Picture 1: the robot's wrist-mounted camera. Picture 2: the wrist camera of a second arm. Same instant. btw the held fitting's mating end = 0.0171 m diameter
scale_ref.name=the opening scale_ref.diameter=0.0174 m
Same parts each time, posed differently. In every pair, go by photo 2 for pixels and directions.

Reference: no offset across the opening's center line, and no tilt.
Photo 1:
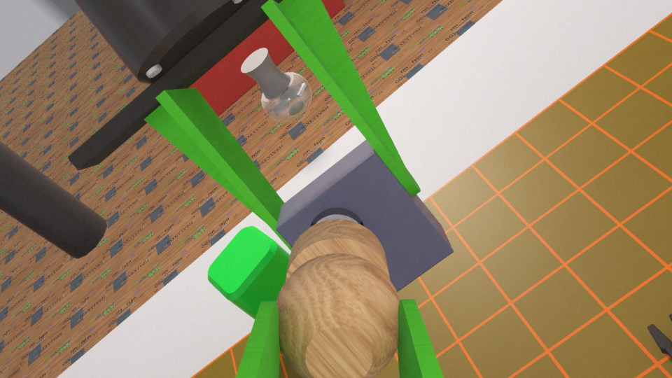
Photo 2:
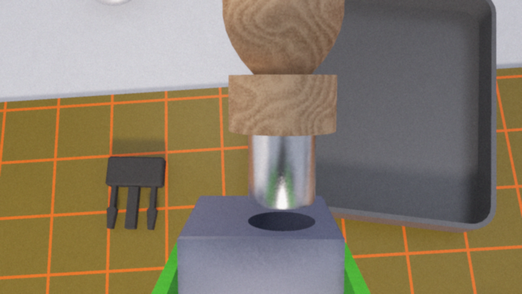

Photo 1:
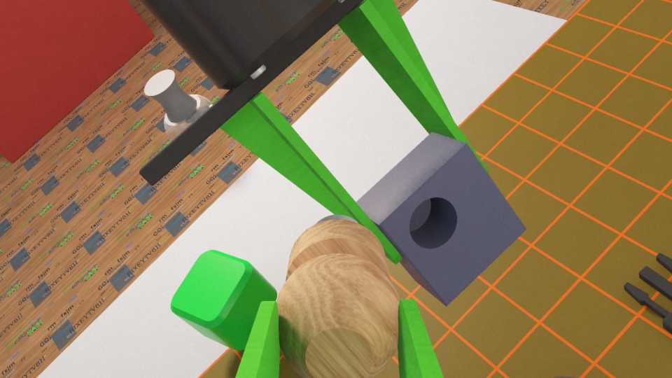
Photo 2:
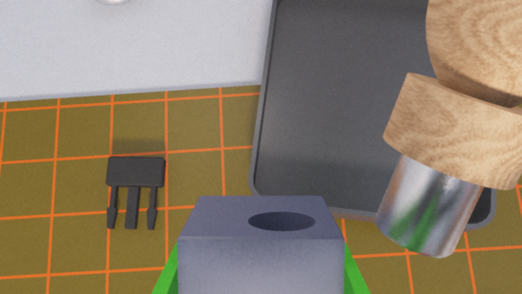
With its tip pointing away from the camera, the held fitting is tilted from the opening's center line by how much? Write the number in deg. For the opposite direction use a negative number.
7
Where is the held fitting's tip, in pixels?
(412, 235)
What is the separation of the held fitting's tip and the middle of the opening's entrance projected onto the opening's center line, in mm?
2.8 mm

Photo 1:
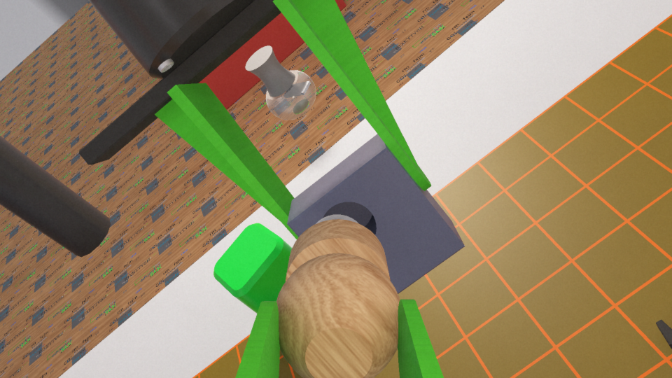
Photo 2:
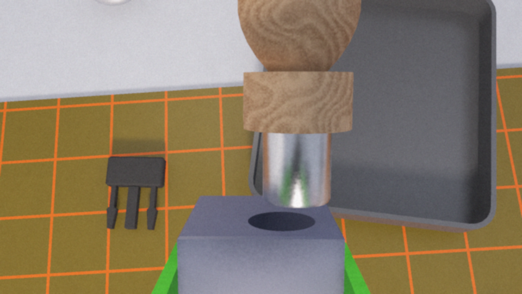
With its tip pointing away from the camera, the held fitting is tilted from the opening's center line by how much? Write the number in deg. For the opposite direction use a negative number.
0
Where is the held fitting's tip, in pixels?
(296, 199)
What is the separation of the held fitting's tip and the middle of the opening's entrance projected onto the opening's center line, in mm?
5.8 mm

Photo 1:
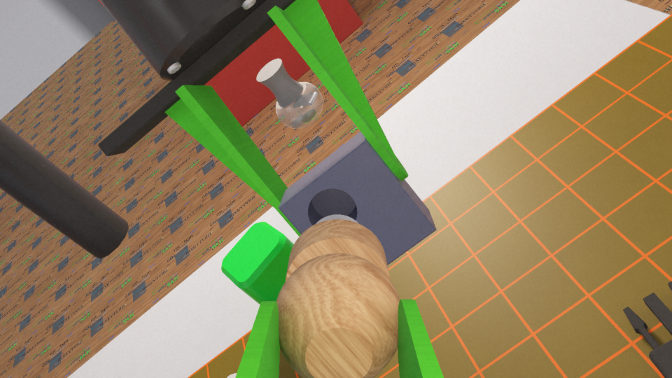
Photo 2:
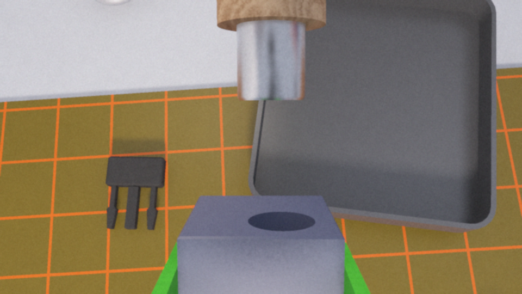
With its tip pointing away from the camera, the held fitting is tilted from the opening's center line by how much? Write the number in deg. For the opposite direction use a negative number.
-2
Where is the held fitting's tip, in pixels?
(271, 100)
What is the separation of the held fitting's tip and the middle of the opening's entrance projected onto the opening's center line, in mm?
30.9 mm

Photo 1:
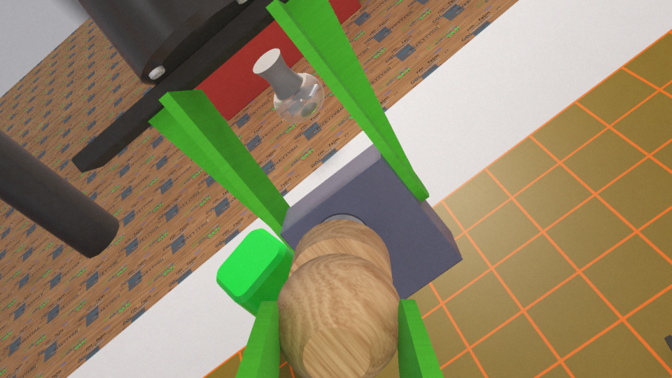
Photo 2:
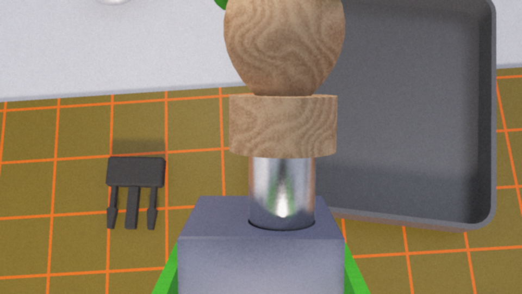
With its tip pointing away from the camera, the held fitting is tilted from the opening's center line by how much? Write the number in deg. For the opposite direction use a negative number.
0
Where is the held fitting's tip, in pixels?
(281, 220)
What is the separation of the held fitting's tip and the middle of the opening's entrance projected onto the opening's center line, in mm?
0.2 mm

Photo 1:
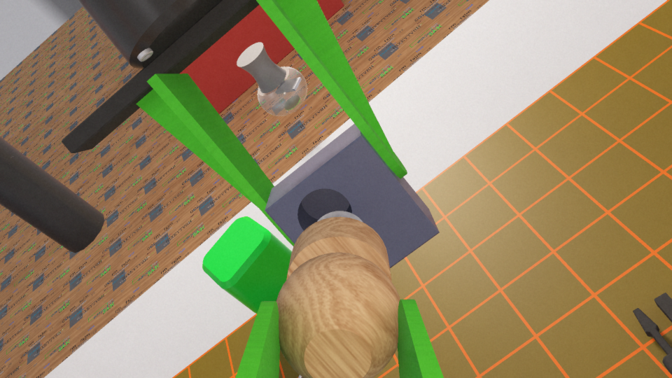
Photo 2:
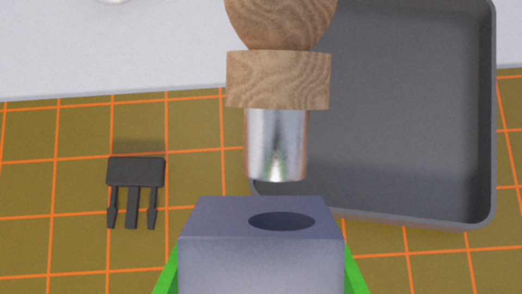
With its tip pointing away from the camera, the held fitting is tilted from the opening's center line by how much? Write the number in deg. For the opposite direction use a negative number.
-1
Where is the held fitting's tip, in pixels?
(274, 175)
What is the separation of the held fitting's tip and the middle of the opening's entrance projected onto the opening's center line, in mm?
10.7 mm
